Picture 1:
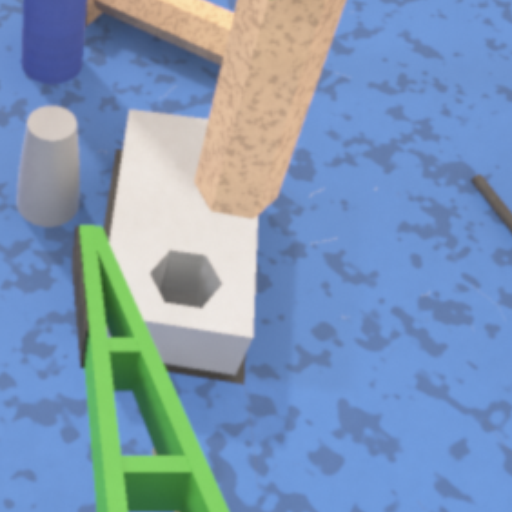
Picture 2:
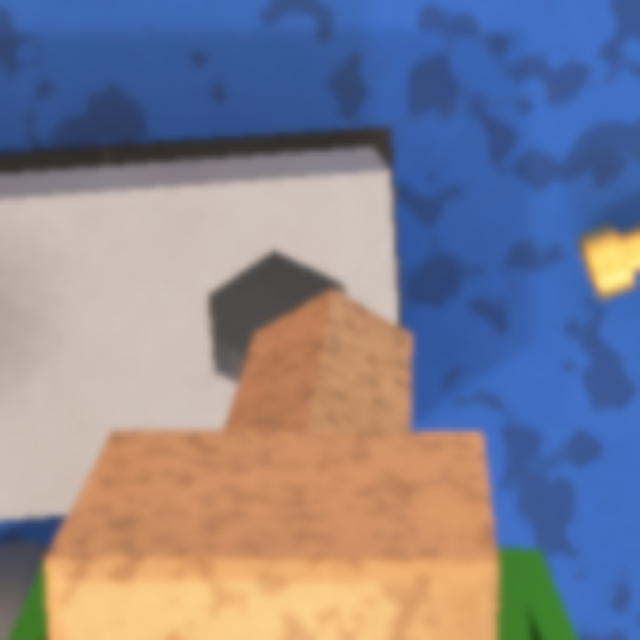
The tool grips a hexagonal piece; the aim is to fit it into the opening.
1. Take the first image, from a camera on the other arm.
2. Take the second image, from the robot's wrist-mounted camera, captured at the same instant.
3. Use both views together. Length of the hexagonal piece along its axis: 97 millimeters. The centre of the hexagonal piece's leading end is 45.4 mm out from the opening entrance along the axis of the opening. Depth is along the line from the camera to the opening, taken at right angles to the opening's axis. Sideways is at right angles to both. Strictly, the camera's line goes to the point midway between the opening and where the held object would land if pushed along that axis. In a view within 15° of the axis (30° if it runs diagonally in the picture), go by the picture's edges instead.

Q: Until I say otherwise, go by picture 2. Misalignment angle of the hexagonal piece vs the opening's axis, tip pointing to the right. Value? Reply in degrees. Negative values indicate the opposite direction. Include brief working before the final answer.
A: Tip at (333, 376)
50 mm back along its center line: (310, 527)
If it were straight, that would be at (379, 521)
The difference has a component of 68.3 px to the left
At about 12.49 px/mm, that's 68.3 / 12.49 = 5.5 mm
Its tail end leans asin(5.5 / 50) = 6° that way, so its tip points to the right
Answer: 6
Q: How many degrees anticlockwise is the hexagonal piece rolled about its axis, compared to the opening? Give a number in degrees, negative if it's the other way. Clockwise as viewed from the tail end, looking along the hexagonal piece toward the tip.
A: -3
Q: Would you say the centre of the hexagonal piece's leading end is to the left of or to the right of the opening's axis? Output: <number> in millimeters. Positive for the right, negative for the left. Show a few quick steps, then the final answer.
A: Tip at (333, 376), opening at (279, 328)
Gap along the axis ≈ 45.4 mm
Pushed straight in, it lands at (306, 291)
Its miss has a component of 27.7 px to the right
Scale that way ≈ 8.08 px/mm
Offset = 27.7 / 8.08 = 3.4 mm
Answer: 3.4
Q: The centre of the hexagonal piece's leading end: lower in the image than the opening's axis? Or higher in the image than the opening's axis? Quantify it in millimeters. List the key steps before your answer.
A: Tip at (333, 376), opening at (279, 328)
Gap along the axis ≈ 45.4 mm
Pushed straight in, it lands at (306, 291)
Its miss has a component of 36.5 px toward the top of the picture
Scale that way ≈ 7.99 px/mm
Offset = 36.5 / 7.99 = 4.6 mm
Answer: 4.6 mm higher
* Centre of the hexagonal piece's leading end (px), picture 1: (234, 190)
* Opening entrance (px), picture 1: (185, 278)
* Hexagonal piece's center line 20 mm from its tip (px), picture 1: (254, 124)
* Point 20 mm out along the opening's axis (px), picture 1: (197, 237)
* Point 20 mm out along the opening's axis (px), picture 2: (287, 365)
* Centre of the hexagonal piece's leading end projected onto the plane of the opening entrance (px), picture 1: (201, 292)
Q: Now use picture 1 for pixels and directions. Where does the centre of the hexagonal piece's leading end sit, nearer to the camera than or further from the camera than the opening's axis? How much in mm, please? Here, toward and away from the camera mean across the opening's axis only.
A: 2.9 mm nearer
